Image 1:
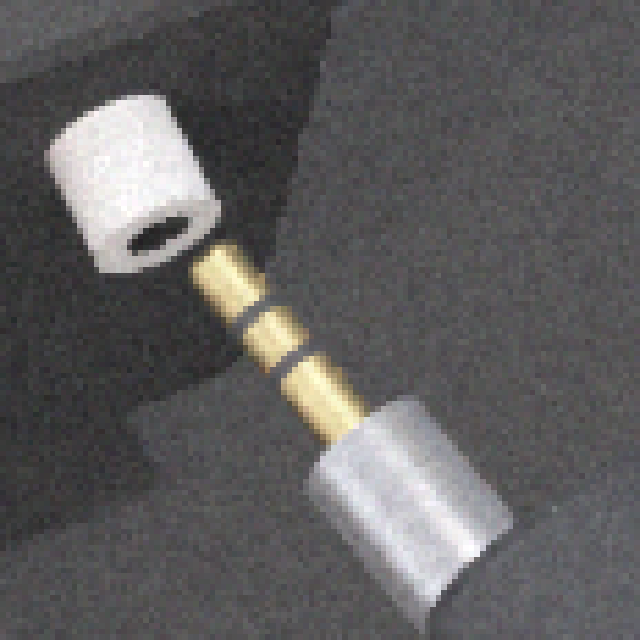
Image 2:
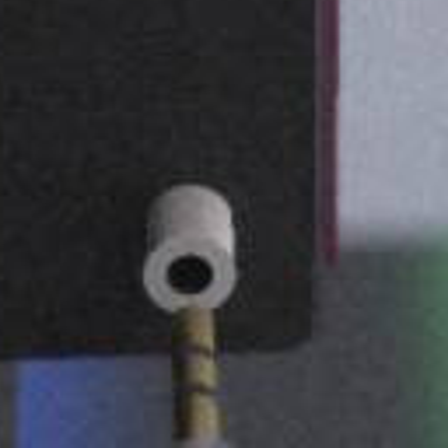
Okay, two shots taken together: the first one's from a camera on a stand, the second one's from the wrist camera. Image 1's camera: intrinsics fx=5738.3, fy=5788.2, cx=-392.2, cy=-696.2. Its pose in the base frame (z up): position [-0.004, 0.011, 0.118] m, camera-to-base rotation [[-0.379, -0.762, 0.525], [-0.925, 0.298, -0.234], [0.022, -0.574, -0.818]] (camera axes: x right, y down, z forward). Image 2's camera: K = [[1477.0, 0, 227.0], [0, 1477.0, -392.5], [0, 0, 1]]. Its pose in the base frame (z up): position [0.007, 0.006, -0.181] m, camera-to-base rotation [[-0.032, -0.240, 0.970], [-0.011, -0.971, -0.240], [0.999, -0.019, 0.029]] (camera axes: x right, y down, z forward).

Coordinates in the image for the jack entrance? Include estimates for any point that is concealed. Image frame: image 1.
(158, 234)

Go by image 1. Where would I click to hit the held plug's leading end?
(207, 257)

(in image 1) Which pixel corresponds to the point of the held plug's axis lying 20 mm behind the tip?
(430, 529)

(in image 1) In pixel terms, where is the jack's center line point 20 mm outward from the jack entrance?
(312, 542)

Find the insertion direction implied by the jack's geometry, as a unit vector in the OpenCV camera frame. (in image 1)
[-0.38, -0.76, 0.52]

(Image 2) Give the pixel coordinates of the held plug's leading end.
(191, 313)

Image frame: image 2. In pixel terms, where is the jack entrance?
(189, 274)

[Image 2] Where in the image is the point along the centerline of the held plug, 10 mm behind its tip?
(195, 424)

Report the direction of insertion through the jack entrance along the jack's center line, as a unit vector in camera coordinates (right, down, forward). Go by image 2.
[-0.03, -0.24, 0.97]

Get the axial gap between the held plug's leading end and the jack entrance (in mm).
2.4 mm

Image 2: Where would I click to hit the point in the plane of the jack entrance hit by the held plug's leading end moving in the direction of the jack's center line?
(191, 294)

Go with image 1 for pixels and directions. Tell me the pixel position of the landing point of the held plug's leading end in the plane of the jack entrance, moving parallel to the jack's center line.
(189, 222)

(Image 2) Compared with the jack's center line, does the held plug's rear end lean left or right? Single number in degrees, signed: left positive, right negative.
-1

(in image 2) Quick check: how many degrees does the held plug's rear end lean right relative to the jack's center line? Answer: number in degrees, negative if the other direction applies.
1

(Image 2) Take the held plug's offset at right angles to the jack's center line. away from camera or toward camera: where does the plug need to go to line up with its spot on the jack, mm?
toward camera, 2.0 mm

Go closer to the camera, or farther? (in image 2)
Closer.

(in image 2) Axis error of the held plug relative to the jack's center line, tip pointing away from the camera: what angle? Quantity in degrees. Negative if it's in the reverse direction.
-12

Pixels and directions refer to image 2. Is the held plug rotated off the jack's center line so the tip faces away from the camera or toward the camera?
toward
